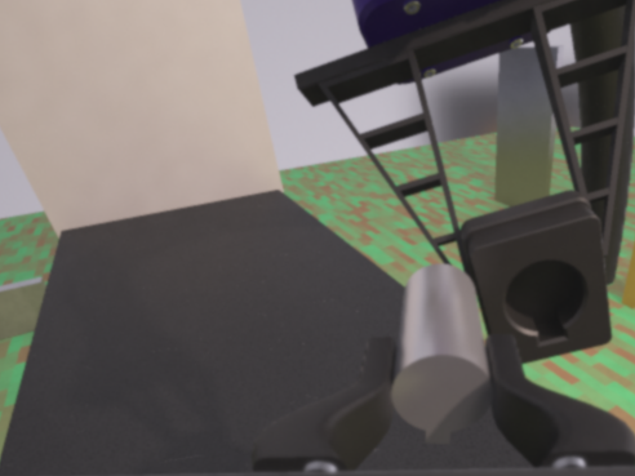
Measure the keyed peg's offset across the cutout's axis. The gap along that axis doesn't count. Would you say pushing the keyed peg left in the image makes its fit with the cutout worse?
Yes
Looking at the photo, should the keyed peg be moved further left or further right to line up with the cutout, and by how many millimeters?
Further right, 30.5 mm
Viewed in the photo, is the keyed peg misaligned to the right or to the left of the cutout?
Left
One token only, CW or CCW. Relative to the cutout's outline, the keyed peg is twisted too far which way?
CW
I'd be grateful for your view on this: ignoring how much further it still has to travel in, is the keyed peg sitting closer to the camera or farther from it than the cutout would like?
closer
